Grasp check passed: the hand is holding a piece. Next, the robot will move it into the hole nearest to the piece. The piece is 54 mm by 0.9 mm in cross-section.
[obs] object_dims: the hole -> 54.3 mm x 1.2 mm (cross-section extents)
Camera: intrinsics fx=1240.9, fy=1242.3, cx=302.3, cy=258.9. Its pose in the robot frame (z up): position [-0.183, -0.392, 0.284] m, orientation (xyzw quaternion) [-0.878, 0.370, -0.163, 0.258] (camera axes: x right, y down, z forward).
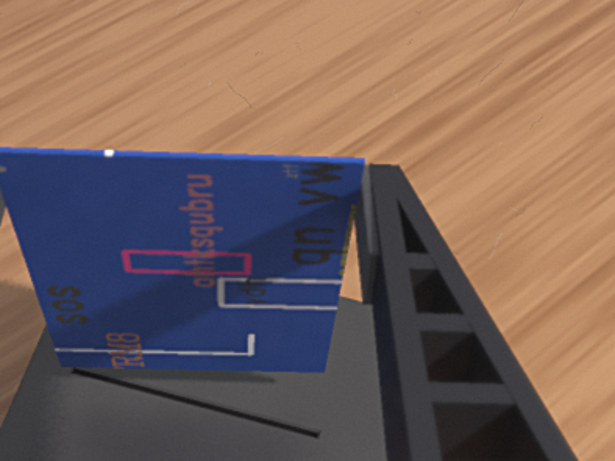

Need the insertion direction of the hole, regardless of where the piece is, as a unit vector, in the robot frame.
[0.00, 0.00, -1.00]
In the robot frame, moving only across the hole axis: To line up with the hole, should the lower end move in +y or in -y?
-y
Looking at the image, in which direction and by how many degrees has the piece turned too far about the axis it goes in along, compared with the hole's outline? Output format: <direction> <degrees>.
counterclockwise 14
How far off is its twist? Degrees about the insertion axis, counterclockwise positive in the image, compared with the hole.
+14
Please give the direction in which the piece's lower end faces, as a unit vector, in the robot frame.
[0.15, 0.08, -0.99]
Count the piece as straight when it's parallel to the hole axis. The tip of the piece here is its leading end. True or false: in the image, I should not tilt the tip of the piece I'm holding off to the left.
False
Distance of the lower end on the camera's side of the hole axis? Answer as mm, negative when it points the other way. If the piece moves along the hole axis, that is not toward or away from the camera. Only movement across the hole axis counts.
-1.1
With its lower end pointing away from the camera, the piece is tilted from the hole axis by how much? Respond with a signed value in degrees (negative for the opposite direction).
+9
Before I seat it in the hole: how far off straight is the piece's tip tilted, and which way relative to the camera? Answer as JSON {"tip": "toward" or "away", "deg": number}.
{"tip": "away", "deg": 9}
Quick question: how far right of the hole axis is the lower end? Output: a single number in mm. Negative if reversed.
-0.5
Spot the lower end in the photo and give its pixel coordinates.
[193, 368]
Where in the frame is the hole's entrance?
[194, 401]
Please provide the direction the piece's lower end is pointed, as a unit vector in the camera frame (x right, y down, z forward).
[-0.05, 0.44, 0.90]
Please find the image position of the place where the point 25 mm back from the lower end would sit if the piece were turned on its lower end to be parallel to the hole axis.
[196, 301]
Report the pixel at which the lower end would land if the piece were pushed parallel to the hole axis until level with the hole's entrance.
[192, 396]
